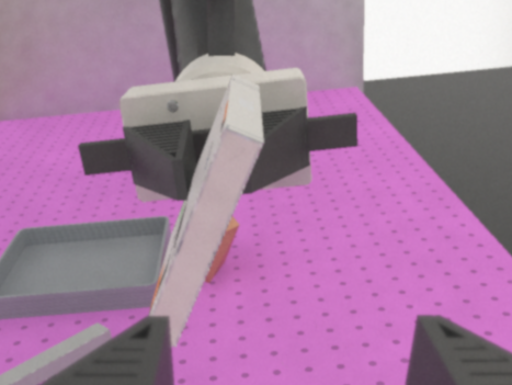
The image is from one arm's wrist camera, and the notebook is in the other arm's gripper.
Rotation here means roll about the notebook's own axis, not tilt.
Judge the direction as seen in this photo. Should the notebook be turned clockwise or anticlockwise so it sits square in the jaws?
anticlockwise

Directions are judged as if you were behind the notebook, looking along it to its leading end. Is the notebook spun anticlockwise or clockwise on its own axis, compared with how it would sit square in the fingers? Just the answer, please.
anticlockwise
